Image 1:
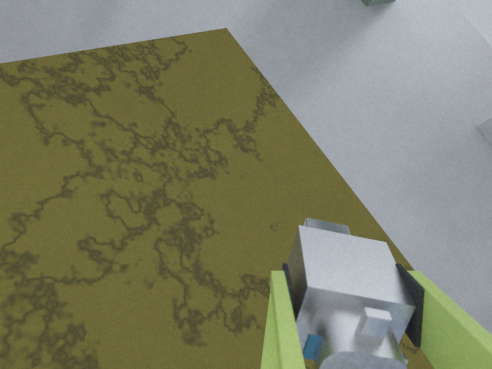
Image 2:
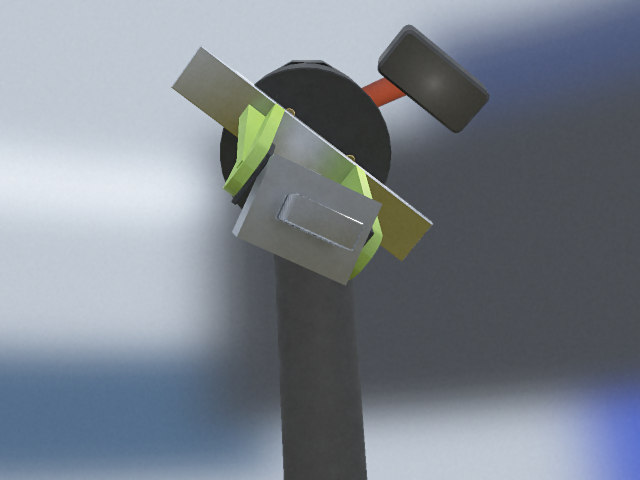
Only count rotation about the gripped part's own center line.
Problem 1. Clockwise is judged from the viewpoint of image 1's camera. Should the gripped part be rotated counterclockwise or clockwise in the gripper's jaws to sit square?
counterclockwise
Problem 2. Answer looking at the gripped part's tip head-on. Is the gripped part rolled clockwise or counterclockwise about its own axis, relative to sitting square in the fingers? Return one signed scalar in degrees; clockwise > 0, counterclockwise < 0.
-11.9
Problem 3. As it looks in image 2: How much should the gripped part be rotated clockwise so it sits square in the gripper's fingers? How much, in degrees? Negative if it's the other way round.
11.9
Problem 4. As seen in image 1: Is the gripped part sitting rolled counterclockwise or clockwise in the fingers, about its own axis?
clockwise
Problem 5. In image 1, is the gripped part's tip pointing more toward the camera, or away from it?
away
